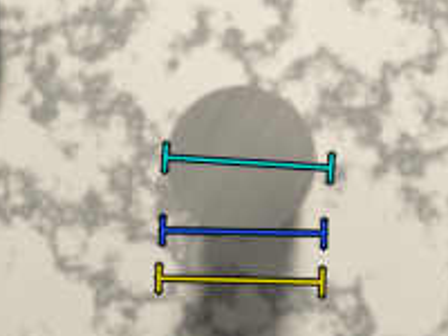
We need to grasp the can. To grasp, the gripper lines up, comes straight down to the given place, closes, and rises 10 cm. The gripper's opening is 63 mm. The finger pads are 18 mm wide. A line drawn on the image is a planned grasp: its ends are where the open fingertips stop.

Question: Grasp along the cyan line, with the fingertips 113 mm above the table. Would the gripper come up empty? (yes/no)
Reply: no
